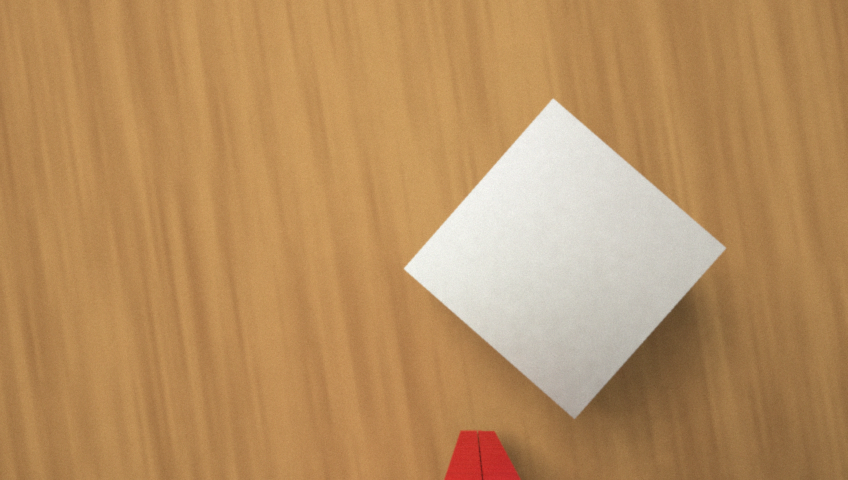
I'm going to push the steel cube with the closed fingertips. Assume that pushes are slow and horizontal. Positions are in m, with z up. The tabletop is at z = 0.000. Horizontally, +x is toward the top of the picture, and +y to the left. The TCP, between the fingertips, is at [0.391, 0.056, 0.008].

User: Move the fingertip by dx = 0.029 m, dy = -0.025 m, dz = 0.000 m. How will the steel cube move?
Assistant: It slides, and turns counterclockwise by about 40° (seen from above).

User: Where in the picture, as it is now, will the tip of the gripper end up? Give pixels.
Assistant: [605, 313]
